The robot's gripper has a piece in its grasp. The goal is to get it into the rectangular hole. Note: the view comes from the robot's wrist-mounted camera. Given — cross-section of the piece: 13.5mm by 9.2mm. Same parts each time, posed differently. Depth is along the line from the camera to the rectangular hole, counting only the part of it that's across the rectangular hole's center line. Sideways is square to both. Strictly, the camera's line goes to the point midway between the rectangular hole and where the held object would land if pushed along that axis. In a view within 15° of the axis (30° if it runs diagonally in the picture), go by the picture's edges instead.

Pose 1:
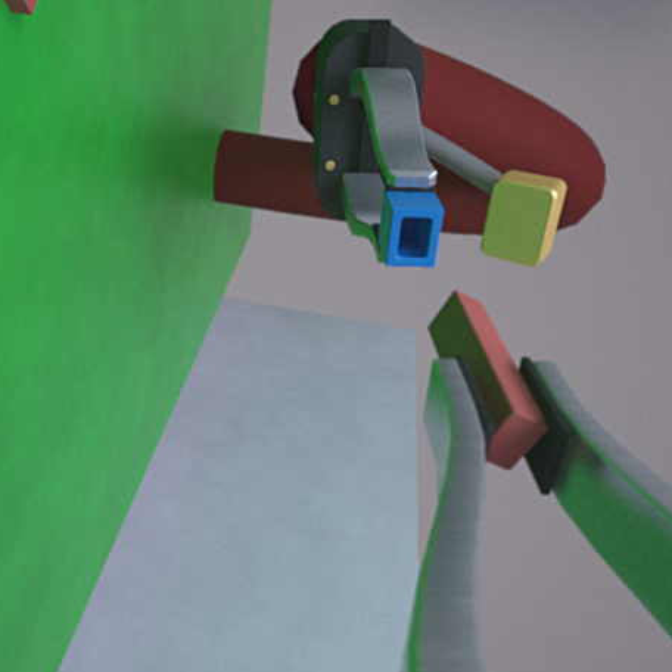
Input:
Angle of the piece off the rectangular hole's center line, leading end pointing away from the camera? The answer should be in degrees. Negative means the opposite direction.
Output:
0
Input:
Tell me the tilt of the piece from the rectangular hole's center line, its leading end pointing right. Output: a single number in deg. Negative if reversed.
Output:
0
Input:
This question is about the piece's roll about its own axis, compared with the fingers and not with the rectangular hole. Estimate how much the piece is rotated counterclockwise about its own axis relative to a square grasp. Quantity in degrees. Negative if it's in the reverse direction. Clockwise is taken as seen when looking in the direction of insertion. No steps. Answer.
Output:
-25
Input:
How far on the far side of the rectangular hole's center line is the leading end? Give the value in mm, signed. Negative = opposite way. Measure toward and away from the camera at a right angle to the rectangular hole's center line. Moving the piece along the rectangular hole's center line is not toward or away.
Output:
-2
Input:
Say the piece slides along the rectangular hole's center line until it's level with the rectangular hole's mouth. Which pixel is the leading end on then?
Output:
(415, 231)

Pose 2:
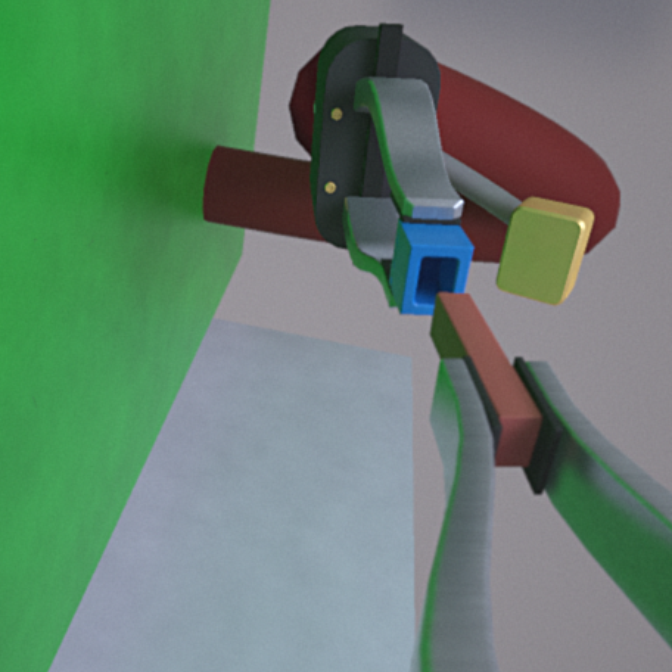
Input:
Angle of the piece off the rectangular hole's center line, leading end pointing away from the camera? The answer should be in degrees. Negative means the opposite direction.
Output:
-3
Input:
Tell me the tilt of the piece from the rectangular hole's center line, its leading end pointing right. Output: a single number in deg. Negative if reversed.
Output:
-1
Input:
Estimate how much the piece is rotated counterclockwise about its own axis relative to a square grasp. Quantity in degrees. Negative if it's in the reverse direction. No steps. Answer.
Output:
0
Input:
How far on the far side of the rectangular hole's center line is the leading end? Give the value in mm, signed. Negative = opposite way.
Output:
4
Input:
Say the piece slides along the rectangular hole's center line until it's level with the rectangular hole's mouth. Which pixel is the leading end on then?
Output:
(439, 294)

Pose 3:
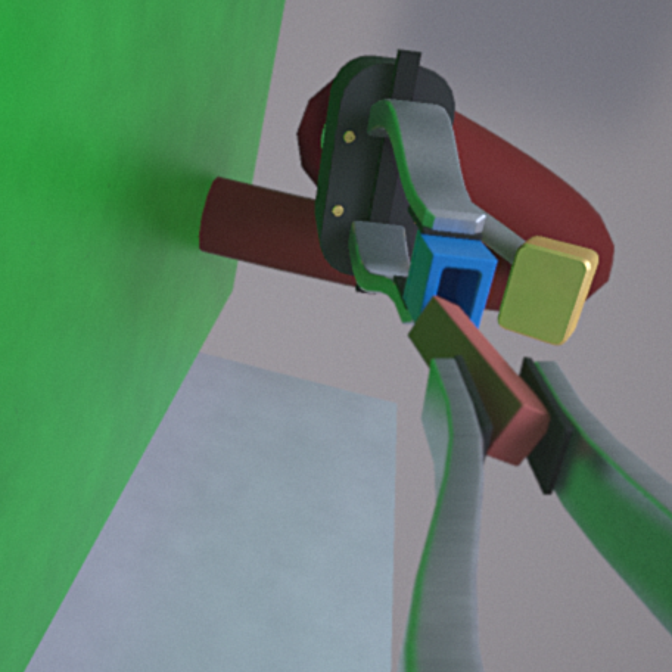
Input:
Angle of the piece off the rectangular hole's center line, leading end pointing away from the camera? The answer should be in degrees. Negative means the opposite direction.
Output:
-6
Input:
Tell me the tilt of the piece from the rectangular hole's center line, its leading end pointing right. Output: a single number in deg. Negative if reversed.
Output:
-6
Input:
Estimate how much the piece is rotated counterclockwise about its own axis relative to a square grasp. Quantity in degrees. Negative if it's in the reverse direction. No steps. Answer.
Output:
-26
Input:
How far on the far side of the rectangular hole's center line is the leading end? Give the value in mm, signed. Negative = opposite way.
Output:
2
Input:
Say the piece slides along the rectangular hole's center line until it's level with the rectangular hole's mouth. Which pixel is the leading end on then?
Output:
(430, 315)

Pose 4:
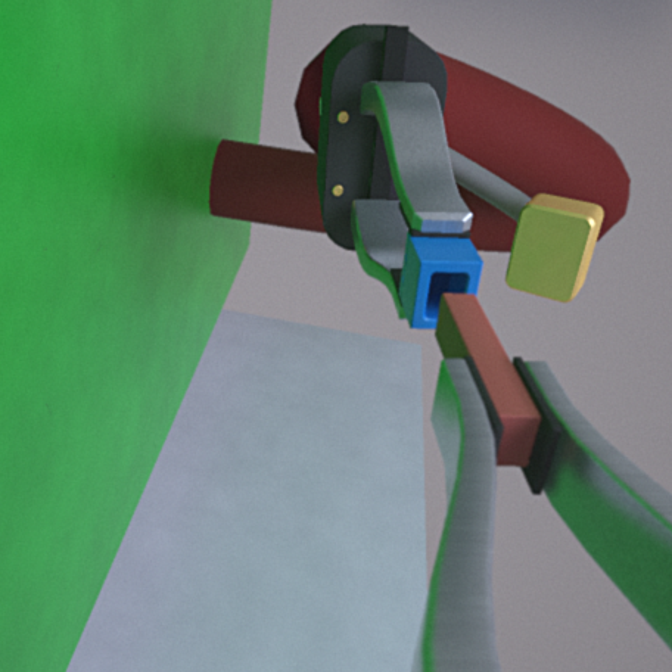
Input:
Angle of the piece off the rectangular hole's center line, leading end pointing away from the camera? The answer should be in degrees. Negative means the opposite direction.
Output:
0
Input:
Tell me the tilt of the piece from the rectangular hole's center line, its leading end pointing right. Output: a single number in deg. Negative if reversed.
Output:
0
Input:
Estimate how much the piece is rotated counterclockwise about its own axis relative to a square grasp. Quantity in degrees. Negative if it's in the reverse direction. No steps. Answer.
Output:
0
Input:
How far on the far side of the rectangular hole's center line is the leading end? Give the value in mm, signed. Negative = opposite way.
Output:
0
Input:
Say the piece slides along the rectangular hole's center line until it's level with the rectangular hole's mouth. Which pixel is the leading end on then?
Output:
(446, 297)

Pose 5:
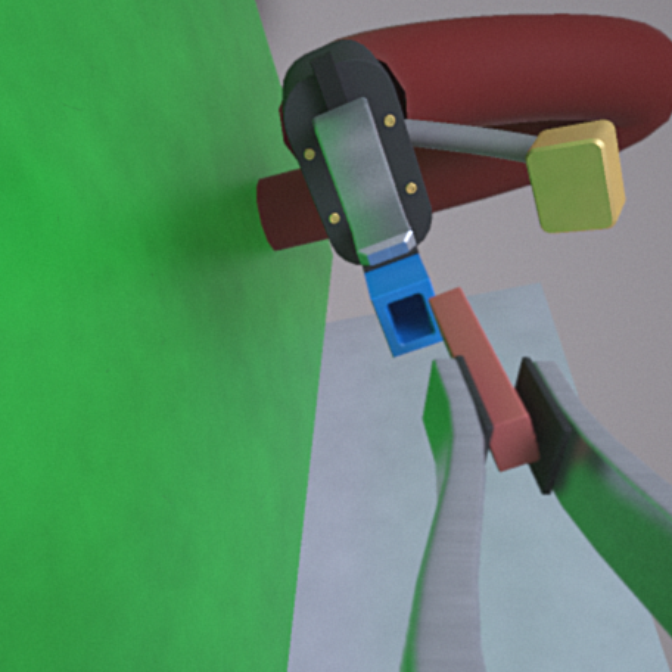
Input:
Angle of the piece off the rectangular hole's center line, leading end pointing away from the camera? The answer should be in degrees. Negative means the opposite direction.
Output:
-2
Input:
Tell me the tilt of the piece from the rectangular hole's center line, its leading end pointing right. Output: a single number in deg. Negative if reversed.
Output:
-1
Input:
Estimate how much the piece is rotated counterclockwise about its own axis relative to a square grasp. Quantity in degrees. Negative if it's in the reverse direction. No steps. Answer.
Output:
26
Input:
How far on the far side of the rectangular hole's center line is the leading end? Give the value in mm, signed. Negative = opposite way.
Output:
-5
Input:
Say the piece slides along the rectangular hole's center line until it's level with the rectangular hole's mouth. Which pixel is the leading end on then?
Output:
(441, 292)

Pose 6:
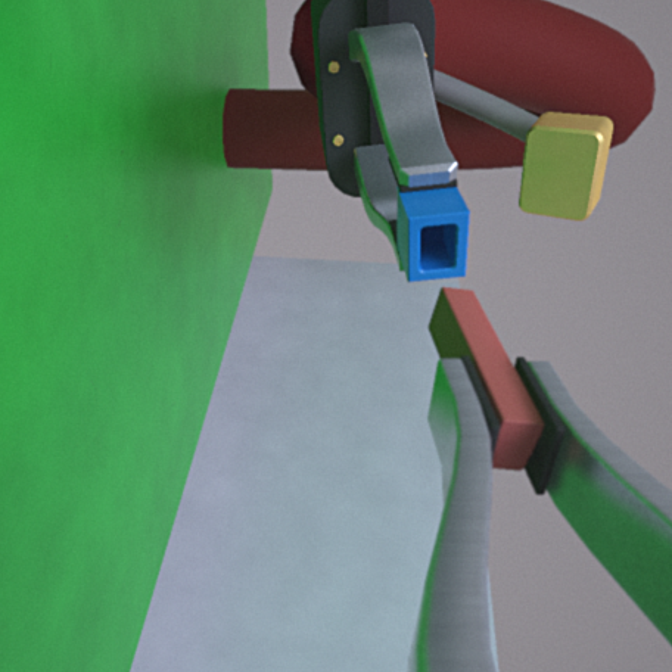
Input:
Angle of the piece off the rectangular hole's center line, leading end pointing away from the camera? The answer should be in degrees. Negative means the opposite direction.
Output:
1
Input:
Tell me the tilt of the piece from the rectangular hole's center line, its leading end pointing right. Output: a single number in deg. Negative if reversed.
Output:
-2
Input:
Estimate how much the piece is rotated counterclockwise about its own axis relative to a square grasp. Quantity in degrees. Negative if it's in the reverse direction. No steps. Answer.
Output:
-7
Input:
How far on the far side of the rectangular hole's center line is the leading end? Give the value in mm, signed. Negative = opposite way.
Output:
3
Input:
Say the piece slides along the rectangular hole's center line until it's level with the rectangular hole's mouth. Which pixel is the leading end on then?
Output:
(431, 261)

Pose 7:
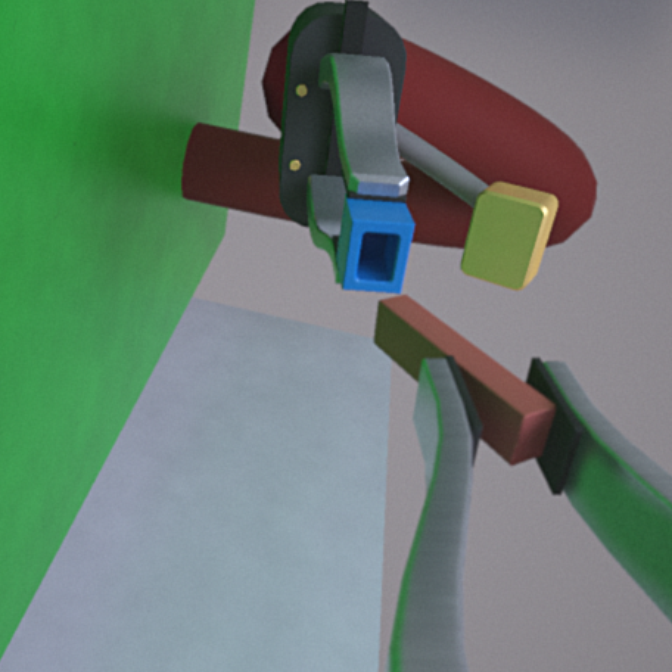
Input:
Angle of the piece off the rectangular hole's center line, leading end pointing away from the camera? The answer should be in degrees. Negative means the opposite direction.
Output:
-10
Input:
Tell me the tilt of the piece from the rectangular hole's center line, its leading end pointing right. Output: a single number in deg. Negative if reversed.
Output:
-24
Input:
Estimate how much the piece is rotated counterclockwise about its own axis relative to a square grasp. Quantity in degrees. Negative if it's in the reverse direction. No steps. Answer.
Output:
0
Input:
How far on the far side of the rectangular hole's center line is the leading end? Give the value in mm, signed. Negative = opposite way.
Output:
9
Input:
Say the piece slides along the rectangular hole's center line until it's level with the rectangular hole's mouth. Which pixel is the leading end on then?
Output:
(379, 285)
